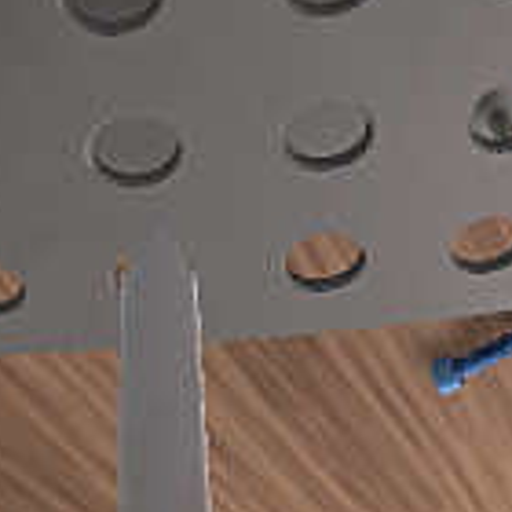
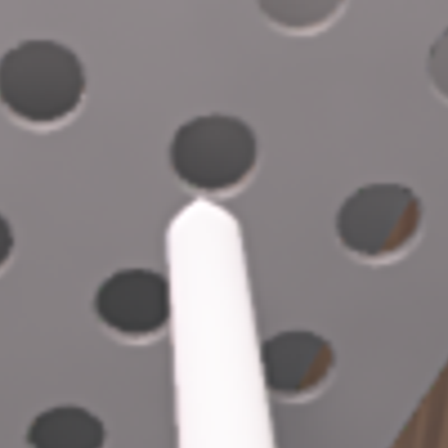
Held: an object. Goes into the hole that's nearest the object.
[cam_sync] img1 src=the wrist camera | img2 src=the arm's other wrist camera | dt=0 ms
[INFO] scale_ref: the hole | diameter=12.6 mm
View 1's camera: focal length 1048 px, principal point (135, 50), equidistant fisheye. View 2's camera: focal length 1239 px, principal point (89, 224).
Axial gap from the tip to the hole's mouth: 18 mm
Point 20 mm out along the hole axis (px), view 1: (133, 257)
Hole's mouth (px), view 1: (133, 152)
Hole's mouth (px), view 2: (214, 157)
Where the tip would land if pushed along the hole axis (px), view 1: (155, 144)

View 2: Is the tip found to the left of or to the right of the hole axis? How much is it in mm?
Left, 3 mm
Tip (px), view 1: (157, 235)
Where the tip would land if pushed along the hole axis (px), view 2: (191, 156)
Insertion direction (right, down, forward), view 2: [0.00, -0.44, 0.90]
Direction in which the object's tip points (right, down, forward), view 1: [0.00, -0.55, 0.83]

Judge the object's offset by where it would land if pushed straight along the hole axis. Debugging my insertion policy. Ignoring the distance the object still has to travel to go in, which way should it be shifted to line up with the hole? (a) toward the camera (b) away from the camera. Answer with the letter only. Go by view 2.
b

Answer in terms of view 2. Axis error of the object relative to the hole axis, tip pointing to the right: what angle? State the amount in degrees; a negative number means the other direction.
+2

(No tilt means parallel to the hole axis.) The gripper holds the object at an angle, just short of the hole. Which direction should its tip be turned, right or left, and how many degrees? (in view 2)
Left, 2 degrees

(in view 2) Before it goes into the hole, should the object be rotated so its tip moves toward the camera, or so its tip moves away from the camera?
It should be rotated so its tip moves away from the camera.

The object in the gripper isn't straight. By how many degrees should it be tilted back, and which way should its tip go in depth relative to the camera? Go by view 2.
2°, tip away from the camera
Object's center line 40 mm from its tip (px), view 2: (220, 386)
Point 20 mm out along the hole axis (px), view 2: (228, 216)
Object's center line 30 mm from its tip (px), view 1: (162, 424)
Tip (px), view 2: (200, 207)

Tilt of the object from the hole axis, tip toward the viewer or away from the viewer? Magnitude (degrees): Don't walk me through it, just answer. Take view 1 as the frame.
Away, 3°
